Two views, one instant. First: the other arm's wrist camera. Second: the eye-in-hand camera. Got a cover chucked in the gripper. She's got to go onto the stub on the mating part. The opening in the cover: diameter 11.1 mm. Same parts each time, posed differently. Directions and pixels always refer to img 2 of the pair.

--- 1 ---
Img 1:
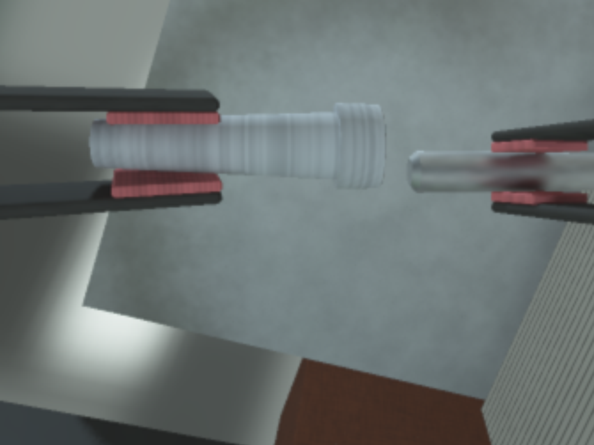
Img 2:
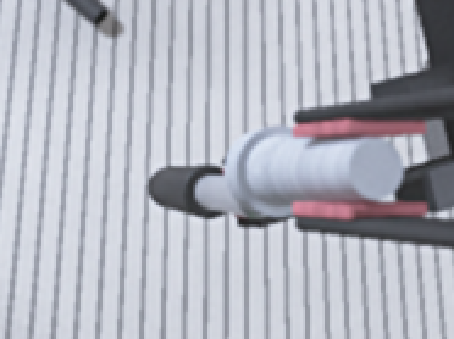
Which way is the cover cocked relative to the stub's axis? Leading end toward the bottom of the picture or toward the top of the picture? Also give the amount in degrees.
0 degrees
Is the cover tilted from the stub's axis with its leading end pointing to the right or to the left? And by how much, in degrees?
2 degrees left
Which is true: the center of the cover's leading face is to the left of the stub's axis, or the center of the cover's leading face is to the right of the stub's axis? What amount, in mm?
0.3 mm left
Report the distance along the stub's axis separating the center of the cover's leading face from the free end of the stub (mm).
7.9

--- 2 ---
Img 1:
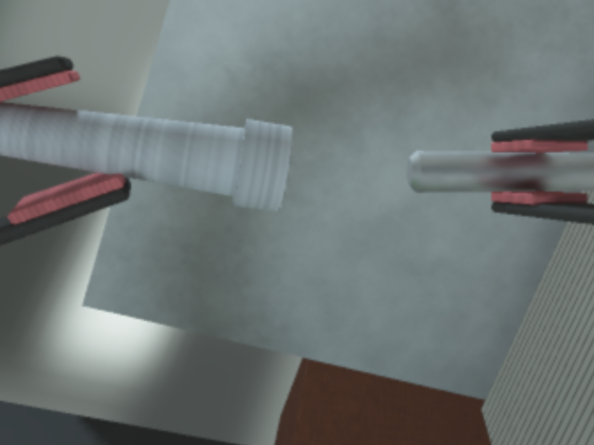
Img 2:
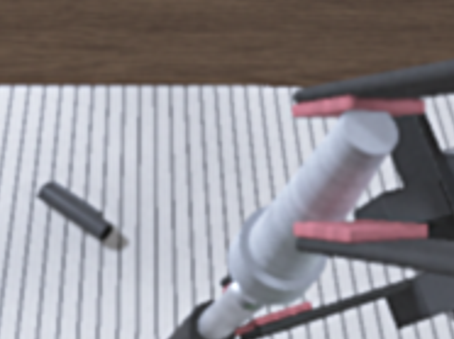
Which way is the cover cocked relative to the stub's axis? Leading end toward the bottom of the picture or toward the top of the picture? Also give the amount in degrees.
10 degrees down
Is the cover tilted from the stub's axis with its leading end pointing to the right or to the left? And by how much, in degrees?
2 degrees left
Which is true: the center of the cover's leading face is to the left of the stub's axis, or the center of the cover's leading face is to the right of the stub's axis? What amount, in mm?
2.8 mm left
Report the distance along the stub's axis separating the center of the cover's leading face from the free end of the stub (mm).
29.0

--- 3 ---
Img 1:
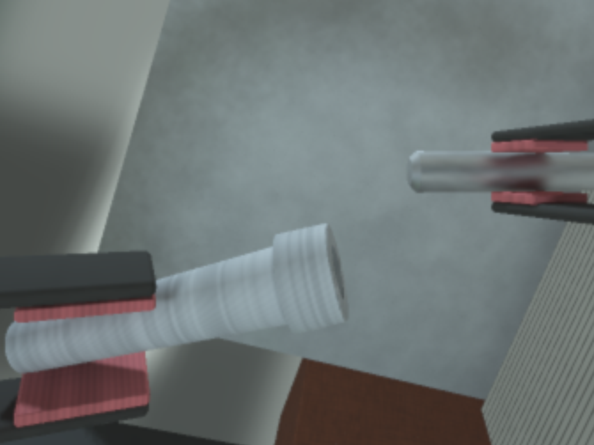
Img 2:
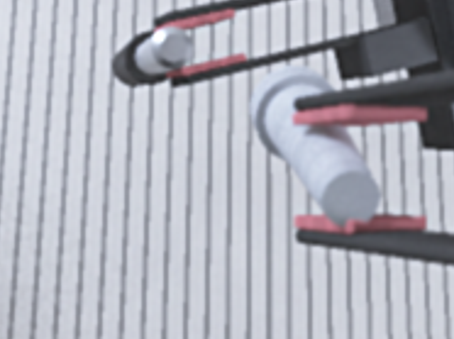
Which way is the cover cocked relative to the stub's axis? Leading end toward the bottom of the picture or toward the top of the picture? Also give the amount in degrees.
14 degrees up
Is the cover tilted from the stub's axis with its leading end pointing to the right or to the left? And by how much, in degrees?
5 degrees right
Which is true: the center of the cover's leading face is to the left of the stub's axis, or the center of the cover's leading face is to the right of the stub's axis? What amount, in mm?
25.2 mm right
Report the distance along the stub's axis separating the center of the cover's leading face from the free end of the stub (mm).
18.9
